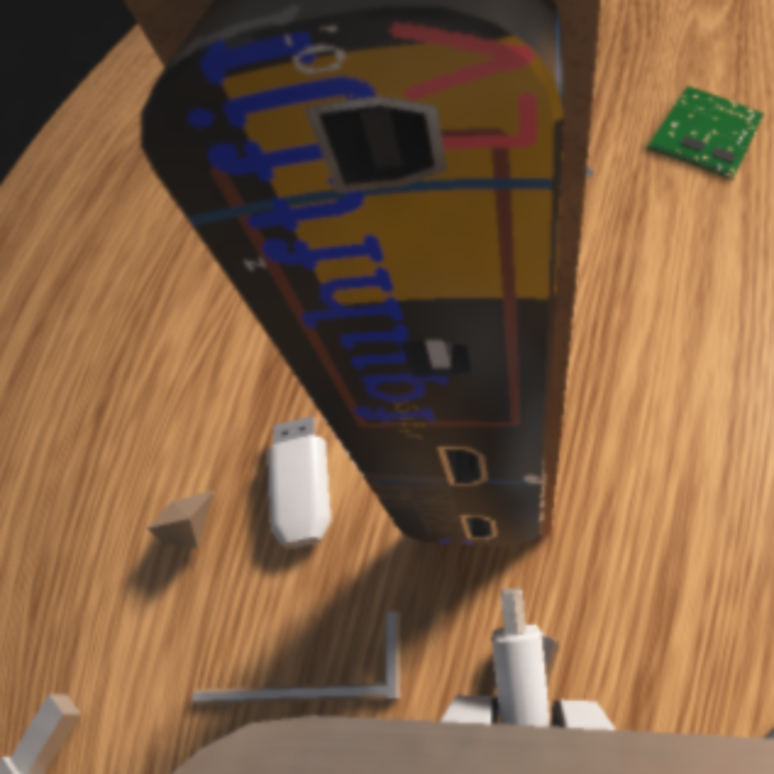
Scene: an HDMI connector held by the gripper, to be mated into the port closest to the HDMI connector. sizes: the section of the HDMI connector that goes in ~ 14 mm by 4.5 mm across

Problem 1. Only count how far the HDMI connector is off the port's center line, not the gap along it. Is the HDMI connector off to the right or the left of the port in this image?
The right
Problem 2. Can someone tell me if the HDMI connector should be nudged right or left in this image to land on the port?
It should be nudged left.
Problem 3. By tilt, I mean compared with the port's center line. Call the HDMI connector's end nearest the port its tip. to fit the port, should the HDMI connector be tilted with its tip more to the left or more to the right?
right
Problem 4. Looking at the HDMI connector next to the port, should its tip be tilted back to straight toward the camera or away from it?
Its tip should be tilted back away from the camera.
